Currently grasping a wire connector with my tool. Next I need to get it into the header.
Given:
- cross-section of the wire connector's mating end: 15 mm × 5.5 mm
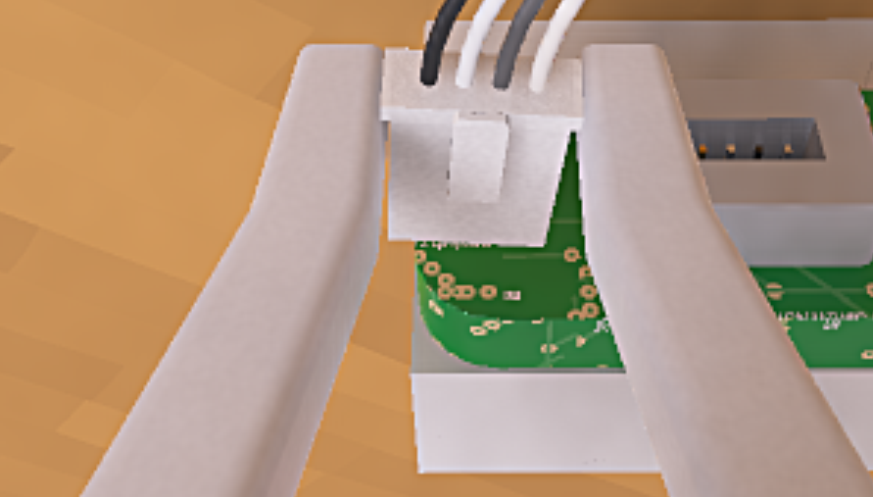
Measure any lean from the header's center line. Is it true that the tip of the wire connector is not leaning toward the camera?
Yes
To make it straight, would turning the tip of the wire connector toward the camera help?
Yes
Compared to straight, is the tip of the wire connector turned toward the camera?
No
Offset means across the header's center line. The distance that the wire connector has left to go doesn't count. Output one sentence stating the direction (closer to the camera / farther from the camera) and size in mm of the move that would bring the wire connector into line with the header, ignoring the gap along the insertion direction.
Move it 16 mm farther from the camera.
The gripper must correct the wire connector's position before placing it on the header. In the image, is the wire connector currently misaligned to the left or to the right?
To the left
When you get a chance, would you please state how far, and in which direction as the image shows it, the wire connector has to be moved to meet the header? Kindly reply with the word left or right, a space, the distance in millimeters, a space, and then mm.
right 27 mm
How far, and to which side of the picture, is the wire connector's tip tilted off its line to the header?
5° to the left
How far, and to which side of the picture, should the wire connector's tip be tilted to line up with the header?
5° to the right
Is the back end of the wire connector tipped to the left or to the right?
right
